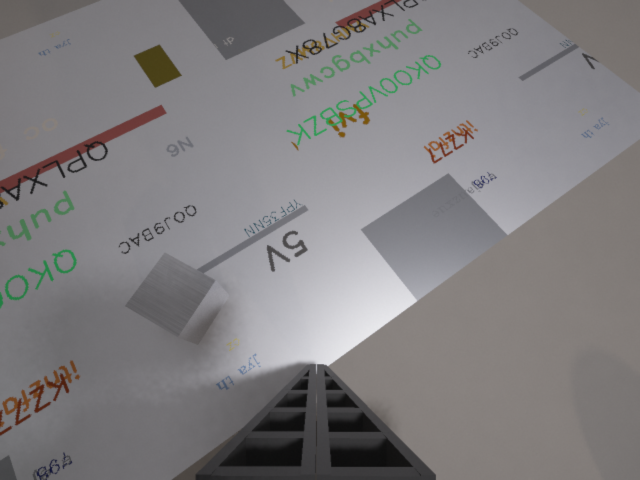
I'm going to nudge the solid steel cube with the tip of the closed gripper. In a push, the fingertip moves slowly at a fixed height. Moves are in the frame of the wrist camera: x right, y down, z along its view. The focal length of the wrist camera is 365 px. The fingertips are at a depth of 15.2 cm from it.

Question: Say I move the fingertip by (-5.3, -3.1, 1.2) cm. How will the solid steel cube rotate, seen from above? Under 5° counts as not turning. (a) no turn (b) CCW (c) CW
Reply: b
